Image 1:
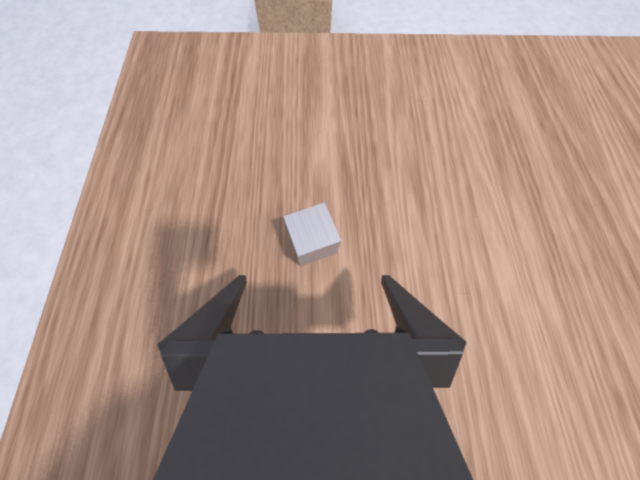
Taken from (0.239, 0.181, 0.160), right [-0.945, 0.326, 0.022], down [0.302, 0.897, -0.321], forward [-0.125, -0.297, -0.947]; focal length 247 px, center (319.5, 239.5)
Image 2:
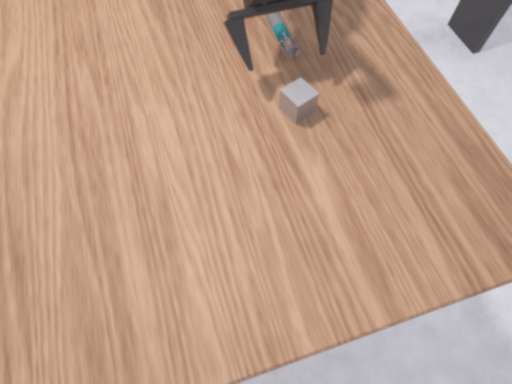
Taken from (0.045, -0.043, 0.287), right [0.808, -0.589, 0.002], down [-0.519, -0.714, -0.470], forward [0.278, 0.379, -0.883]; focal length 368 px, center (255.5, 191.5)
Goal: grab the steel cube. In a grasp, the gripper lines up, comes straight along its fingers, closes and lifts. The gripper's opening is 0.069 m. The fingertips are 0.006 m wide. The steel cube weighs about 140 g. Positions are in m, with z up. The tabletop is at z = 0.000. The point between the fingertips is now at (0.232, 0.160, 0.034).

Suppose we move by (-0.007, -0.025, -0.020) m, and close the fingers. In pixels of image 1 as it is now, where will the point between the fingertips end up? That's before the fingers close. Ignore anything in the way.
(311, 243)

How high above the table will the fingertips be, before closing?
0.014 m

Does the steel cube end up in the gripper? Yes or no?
Yes

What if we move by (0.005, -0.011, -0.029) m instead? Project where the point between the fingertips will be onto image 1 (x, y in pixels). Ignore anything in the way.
(301, 272)

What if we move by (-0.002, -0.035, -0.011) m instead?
(298, 225)

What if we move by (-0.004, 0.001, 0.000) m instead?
(322, 279)

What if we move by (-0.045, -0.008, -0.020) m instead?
(379, 249)
